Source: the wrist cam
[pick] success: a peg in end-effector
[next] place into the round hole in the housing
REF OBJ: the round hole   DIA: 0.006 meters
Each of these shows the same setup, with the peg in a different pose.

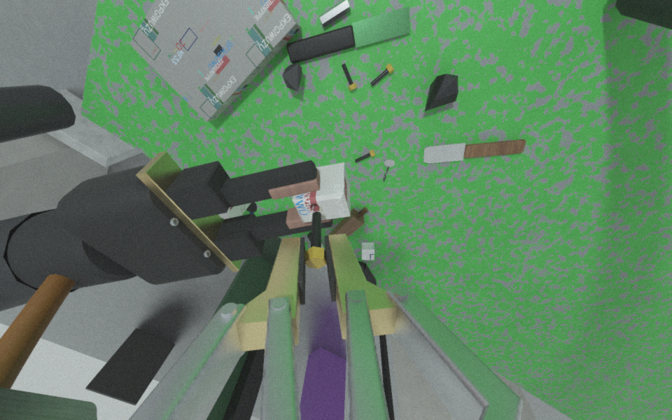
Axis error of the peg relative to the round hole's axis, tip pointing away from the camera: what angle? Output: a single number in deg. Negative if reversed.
1

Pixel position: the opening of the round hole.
[314, 207]

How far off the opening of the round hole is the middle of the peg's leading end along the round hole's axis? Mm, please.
7 mm

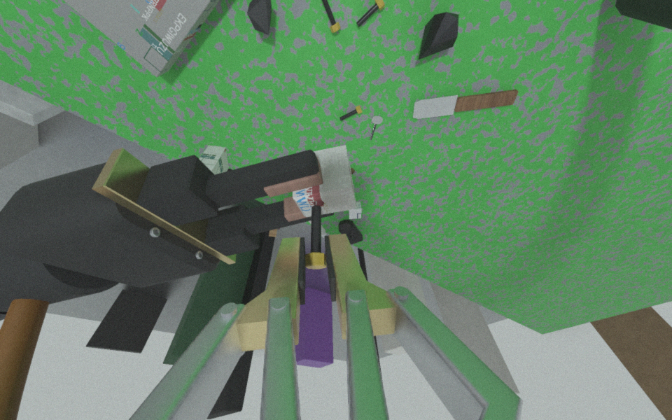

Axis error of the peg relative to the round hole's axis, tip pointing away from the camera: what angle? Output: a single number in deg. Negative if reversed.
-8

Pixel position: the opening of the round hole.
[318, 203]

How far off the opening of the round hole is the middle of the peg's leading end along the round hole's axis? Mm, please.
0 mm

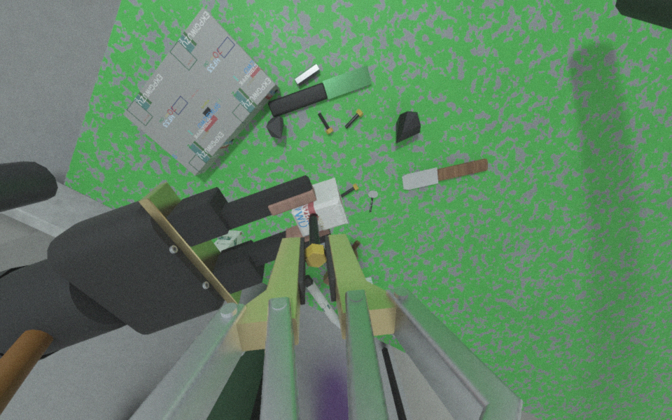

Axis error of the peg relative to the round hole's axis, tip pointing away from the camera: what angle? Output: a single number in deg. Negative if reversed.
-3

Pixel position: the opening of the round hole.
[313, 216]

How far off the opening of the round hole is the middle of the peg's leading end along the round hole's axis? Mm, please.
10 mm

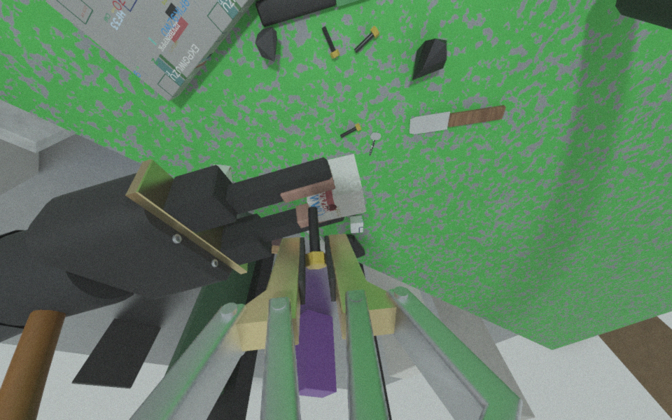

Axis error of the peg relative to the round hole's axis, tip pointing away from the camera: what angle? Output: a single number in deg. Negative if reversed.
-8

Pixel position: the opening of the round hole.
[331, 207]

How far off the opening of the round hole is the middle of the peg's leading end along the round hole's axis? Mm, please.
2 mm

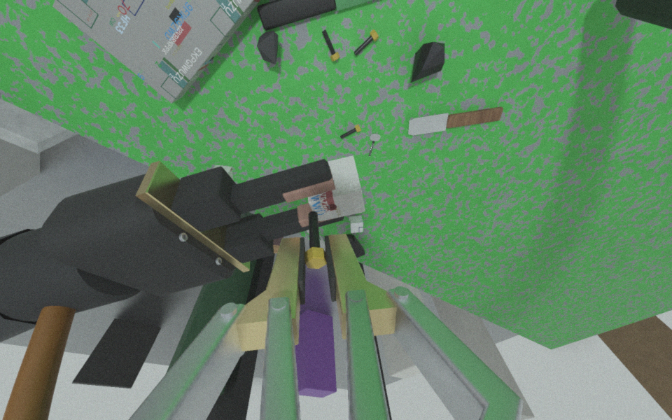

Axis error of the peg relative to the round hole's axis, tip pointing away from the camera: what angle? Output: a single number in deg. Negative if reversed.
7

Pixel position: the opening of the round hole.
[331, 207]

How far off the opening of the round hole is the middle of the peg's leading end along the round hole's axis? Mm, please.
5 mm

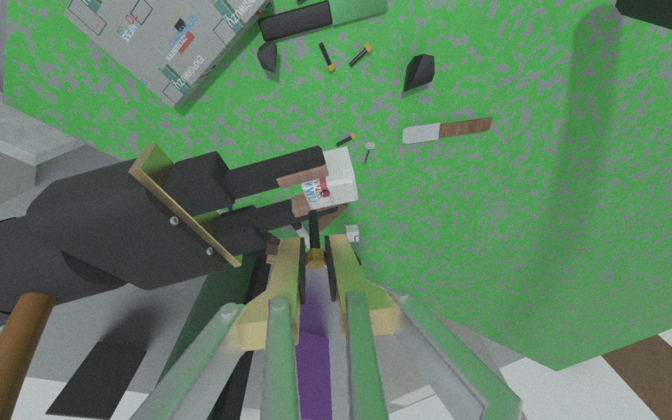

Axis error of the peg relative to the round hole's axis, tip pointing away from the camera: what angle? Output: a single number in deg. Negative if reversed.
-1

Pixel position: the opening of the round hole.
[325, 193]

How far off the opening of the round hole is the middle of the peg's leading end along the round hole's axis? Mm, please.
12 mm

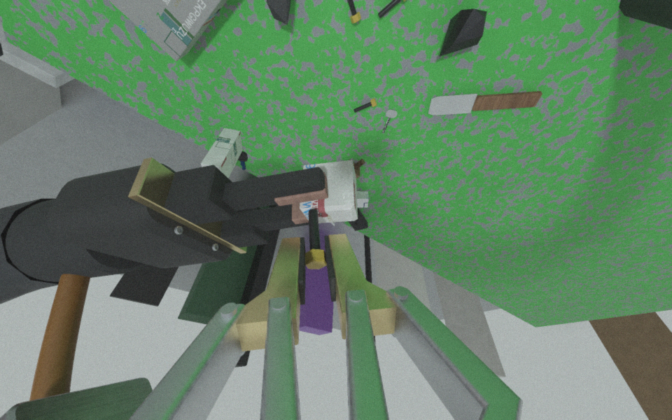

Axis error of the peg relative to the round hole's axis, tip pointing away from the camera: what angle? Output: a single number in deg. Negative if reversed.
11

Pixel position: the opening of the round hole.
[323, 214]

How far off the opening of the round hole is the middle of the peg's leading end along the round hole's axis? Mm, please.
1 mm

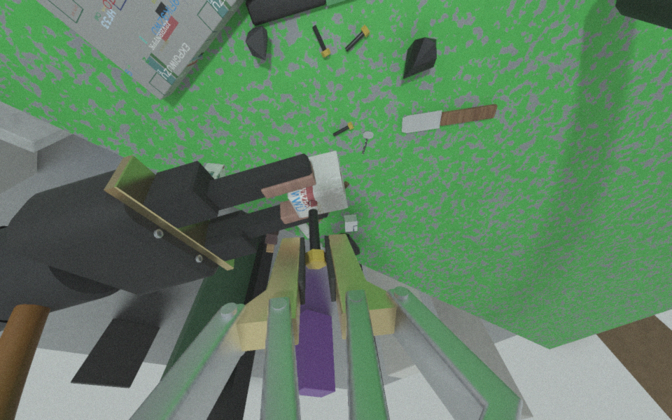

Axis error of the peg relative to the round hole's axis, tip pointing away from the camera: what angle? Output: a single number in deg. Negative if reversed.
0

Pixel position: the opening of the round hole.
[312, 203]

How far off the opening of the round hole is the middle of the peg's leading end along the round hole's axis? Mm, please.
6 mm
